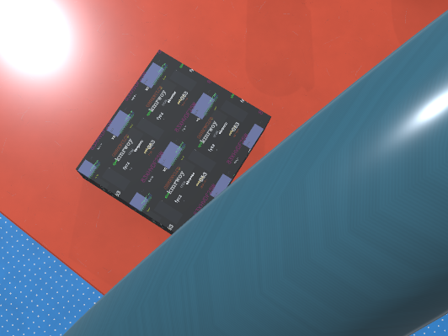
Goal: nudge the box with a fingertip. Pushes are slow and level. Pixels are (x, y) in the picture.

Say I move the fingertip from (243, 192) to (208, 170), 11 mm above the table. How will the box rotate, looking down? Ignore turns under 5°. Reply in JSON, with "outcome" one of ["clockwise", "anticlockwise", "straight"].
{"outcome": "straight"}
